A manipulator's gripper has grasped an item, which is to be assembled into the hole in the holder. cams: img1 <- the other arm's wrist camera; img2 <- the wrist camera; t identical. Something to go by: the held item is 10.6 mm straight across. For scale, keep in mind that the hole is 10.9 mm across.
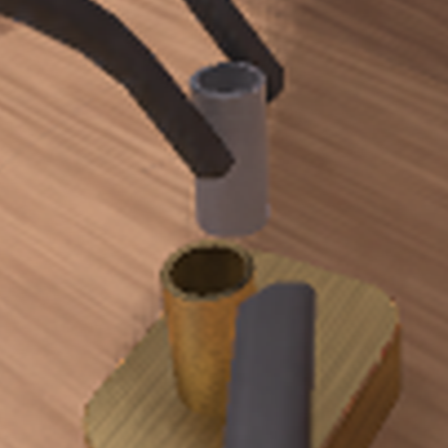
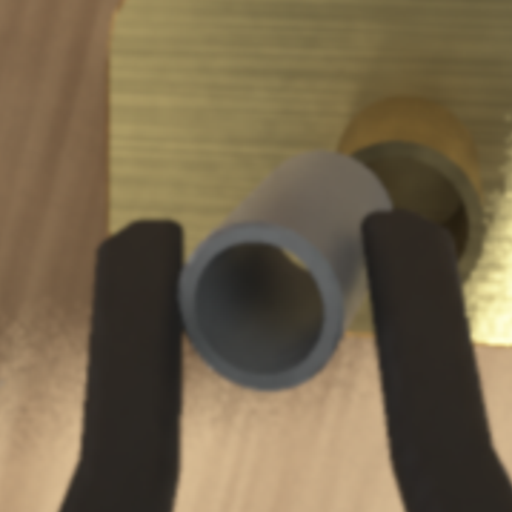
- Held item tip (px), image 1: (232, 216)
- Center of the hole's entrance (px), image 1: (207, 269)
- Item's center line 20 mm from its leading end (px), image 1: (227, 92)
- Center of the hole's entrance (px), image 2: (399, 224)
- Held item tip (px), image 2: (324, 220)
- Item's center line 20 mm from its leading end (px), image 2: (266, 297)
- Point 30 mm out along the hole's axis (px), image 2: (383, 351)
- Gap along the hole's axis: 6.0 mm
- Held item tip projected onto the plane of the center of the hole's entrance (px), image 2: (330, 201)
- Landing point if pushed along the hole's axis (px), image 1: (236, 249)
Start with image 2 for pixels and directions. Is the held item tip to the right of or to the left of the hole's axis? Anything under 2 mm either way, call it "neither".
Left
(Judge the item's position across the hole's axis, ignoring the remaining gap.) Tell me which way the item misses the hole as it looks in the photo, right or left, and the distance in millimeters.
Left, 5.5 millimeters
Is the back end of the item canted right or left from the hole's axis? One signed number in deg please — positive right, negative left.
-5.9
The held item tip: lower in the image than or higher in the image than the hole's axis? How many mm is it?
Higher, 1.6 mm
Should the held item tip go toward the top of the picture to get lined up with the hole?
No
